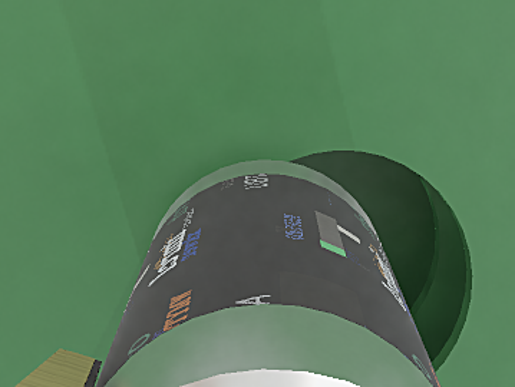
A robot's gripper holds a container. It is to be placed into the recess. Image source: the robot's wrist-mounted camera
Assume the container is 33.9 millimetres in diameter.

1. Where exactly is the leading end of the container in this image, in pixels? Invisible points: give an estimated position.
(265, 274)
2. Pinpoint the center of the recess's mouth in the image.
(340, 284)
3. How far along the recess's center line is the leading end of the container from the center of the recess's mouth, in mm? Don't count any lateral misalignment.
2.6 mm
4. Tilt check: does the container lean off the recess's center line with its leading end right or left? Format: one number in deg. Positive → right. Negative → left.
+4
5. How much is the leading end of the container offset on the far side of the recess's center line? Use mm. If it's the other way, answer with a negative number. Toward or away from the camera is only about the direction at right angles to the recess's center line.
-6.4
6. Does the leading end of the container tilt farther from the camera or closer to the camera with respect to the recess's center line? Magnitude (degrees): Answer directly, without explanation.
Farther, 3°
